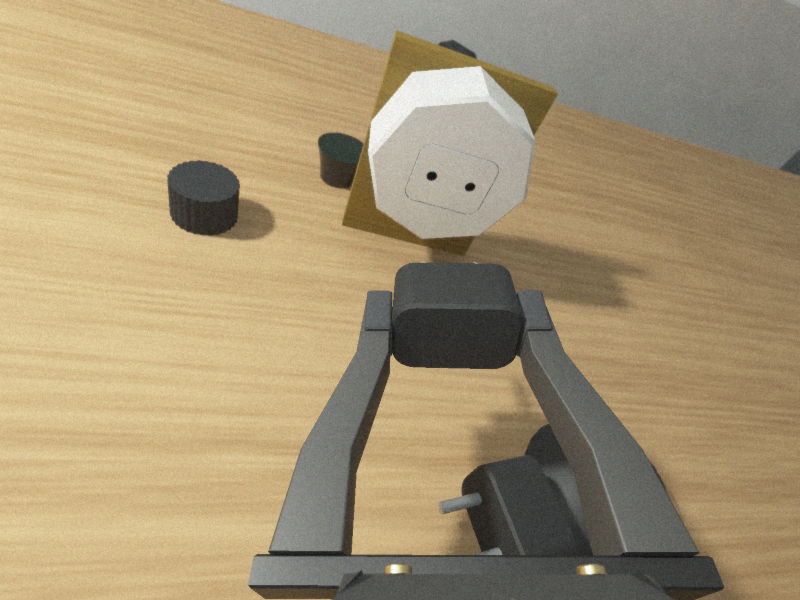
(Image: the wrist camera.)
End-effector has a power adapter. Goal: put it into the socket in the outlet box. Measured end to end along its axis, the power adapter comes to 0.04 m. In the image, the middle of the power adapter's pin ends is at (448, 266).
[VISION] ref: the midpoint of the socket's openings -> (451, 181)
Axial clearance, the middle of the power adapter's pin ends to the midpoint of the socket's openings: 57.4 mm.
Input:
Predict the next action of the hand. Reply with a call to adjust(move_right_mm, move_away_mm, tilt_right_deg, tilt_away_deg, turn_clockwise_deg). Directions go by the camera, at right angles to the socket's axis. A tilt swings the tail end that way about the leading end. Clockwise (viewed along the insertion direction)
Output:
adjust(4.8, 2.2, 0, 11, 18)
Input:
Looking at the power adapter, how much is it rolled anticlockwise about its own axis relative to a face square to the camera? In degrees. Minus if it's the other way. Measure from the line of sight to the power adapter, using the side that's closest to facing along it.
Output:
-8
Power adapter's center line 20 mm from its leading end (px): (451, 299)
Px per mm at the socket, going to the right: 2.2
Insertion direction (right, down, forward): [0.00, -0.75, 0.67]
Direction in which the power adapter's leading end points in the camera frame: [0.03, -0.61, 0.79]
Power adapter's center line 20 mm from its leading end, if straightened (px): (452, 307)
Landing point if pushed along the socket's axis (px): (440, 179)
